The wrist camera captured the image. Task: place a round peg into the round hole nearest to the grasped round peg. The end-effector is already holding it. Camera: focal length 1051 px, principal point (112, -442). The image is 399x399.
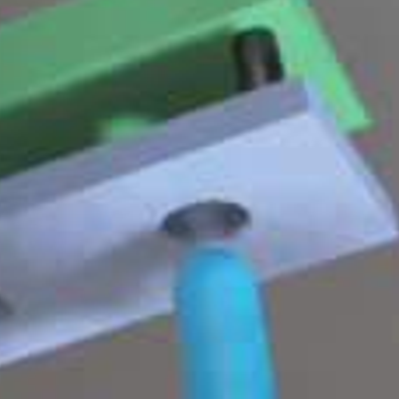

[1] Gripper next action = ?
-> It's lined up and straight, so guide it straight in.

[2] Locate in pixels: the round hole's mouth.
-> (205, 226)

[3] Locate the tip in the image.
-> (208, 251)

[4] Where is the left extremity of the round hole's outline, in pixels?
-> (163, 232)

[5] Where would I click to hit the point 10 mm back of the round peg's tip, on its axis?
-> (225, 367)

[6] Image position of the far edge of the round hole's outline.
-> (208, 247)

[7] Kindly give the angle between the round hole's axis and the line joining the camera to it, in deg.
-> 64

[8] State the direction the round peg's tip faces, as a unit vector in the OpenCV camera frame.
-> [-0.08, -0.52, 0.85]

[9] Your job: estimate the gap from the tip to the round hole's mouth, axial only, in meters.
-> 0.0025

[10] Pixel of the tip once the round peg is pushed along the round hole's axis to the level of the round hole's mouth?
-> (204, 226)
